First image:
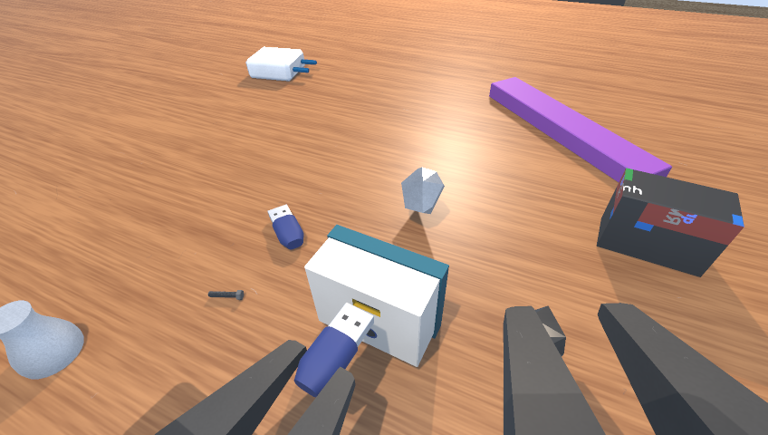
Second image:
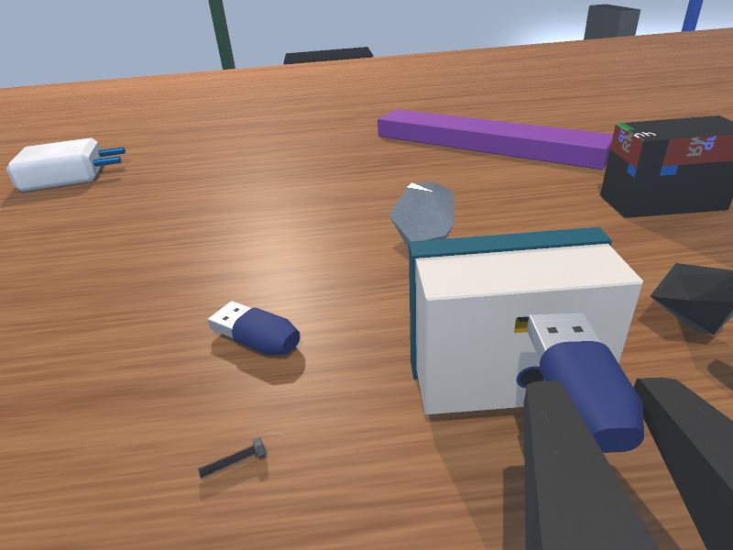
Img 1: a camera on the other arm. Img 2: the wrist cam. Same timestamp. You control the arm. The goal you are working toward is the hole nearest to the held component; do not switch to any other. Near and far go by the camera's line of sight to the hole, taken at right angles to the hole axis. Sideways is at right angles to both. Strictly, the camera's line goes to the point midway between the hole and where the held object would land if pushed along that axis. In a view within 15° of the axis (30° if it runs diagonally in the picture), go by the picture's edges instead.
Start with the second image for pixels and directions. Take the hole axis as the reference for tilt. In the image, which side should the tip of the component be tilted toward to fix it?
Left
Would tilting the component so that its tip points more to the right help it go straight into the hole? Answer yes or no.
no
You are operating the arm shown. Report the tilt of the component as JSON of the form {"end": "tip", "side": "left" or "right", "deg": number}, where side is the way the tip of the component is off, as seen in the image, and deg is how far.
{"end": "tip", "side": "right", "deg": 2}
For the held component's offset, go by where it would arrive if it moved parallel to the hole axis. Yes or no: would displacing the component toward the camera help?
No
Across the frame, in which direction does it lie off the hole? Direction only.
right
